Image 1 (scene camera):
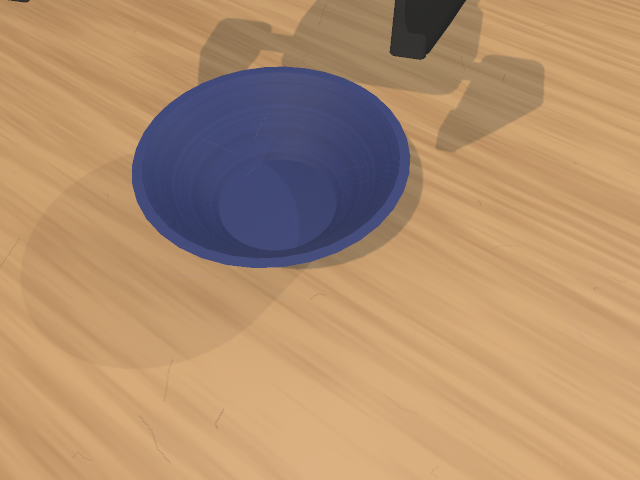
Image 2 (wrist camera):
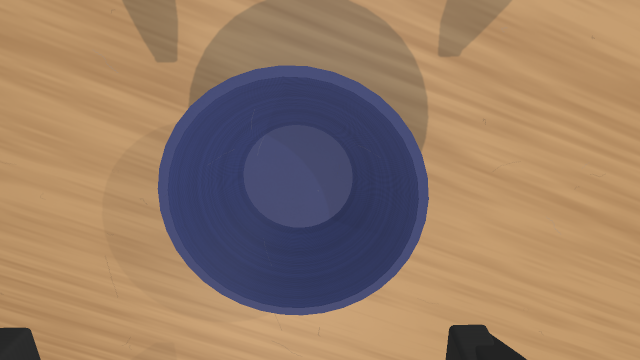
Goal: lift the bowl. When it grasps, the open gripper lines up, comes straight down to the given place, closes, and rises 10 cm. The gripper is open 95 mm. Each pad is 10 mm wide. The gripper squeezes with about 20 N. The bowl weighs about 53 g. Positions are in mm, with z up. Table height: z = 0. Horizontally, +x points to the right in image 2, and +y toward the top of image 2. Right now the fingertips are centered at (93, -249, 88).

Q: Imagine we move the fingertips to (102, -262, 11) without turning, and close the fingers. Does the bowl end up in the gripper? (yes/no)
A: yes

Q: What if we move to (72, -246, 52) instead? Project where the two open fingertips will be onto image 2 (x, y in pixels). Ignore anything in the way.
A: (47, 258) and (347, 255)
